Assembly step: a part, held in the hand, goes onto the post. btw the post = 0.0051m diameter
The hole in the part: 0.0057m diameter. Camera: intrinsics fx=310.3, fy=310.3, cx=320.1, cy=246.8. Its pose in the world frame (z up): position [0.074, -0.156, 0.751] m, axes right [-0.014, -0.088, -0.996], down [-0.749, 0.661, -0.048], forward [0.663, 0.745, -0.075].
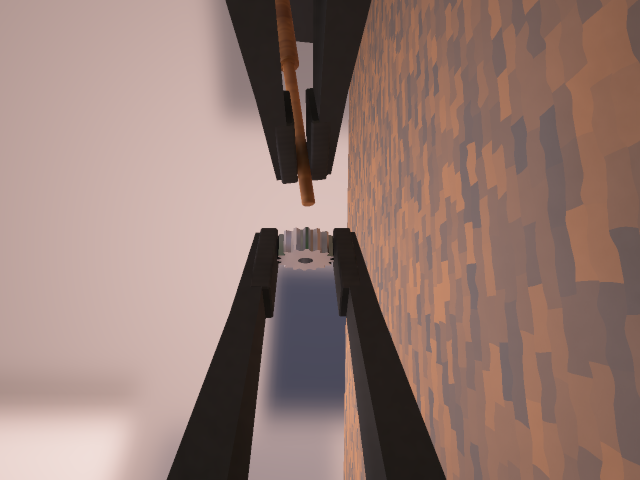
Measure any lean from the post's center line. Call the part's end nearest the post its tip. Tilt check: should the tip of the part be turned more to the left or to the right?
left

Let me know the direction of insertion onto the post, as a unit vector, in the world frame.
[0.87, -0.47, 0.17]

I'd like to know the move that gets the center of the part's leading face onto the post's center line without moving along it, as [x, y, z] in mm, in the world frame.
[-2.3, -5.2, -2.6]

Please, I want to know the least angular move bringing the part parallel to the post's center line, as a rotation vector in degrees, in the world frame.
[-2, -8, -11]

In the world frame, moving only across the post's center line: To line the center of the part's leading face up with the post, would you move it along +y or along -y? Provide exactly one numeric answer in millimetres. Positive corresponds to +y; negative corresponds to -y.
-5.2

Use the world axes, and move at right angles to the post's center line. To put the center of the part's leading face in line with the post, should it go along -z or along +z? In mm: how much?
-z, 2.6 mm

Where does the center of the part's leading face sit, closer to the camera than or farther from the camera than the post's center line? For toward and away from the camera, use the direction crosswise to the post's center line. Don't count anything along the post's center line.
farther

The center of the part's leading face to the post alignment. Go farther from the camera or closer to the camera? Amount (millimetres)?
closer, 5.5 mm

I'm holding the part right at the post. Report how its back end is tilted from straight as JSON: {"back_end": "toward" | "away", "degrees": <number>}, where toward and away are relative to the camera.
{"back_end": "toward", "degrees": 12}

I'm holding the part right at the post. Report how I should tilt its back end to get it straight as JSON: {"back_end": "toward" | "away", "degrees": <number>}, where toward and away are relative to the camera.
{"back_end": "away", "degrees": 12}
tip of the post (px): [308, 204]
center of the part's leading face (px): [305, 240]
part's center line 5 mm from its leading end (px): [305, 251]
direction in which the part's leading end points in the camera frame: [-0.02, -0.91, 0.40]

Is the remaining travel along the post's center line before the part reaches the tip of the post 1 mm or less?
no
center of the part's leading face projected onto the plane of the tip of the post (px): [301, 210]
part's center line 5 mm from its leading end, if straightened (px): [307, 252]
